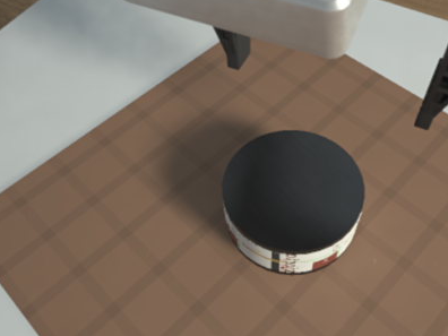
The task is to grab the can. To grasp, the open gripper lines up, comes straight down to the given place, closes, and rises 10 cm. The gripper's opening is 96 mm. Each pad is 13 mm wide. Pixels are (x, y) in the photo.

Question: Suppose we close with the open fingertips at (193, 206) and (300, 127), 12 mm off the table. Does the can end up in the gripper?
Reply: No
